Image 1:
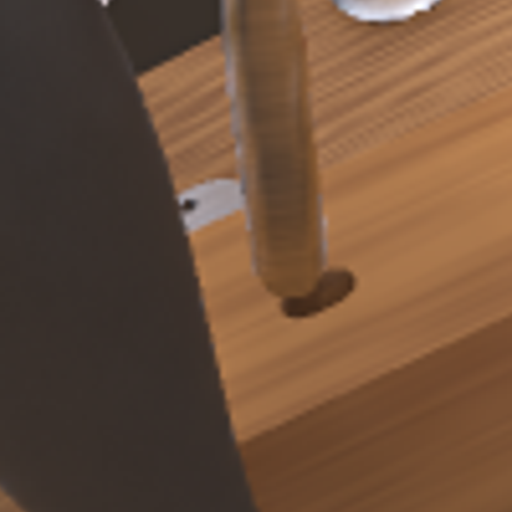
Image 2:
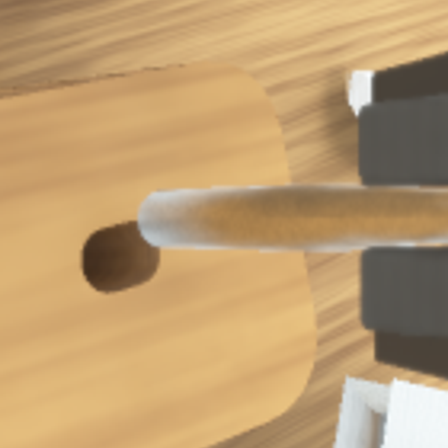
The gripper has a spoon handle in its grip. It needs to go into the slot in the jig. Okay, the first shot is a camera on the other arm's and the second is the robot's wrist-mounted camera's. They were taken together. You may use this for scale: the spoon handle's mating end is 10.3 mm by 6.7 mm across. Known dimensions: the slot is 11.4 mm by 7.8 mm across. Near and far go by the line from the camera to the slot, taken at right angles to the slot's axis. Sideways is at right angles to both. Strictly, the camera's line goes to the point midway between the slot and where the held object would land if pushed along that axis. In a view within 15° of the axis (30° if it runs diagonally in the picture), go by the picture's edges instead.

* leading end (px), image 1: (293, 287)
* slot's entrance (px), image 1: (317, 293)
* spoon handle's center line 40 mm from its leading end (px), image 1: (263, 29)
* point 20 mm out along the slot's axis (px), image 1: (273, 182)
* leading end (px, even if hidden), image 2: (164, 219)
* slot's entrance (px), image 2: (121, 256)
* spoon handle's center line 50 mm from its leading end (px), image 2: (392, 216)
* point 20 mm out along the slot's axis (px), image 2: (228, 256)
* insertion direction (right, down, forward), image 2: [-0.74, 0.02, 0.68]
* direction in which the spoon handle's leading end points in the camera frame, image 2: [-0.58, 0.00, 0.81]
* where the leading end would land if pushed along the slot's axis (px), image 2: (135, 219)
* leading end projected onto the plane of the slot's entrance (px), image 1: (306, 318)
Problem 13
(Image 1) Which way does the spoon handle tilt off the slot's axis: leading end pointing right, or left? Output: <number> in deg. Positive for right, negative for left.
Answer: -12.0
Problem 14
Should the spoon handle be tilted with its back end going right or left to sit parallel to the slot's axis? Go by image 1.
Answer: left
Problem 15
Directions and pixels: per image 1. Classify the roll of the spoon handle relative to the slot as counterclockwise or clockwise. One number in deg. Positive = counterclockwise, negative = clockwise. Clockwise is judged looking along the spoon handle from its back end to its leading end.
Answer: -12.0
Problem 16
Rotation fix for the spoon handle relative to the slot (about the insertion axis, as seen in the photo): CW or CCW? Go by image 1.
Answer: CCW
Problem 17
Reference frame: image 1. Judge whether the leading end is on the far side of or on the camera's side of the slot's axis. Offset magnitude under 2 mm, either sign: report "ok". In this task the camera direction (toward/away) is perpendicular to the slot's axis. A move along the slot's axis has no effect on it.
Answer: camera's side
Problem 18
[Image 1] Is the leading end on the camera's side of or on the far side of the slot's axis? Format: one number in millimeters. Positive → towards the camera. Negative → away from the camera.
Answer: 4
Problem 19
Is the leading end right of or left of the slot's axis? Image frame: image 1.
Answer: left
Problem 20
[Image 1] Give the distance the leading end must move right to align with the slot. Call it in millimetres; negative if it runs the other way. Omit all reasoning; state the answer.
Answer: 3
